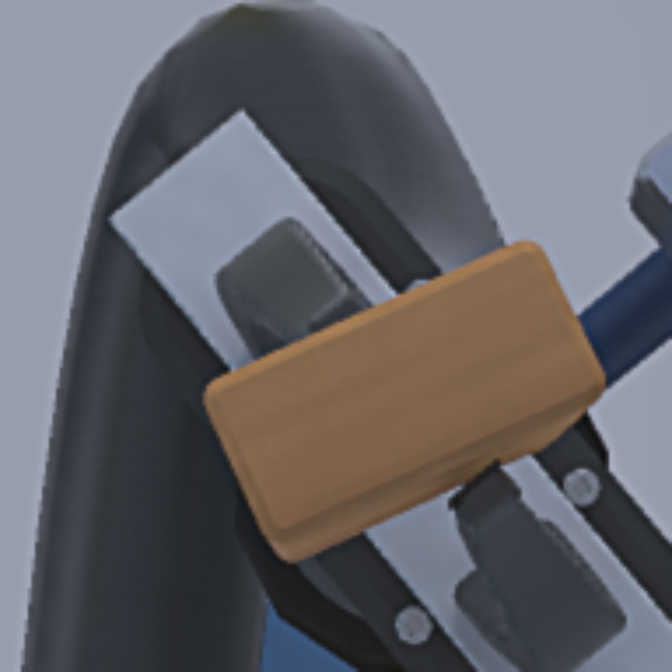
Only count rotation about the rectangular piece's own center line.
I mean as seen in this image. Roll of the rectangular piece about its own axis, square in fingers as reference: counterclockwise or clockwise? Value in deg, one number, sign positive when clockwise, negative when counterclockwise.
15
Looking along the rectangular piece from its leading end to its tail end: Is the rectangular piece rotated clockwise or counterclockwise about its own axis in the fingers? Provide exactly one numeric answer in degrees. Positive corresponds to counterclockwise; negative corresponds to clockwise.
-15
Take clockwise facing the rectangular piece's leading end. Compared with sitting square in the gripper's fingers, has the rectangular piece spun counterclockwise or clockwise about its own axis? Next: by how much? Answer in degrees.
Clockwise, 15 deg
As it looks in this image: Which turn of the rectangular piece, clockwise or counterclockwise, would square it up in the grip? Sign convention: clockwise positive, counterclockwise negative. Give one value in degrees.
-15
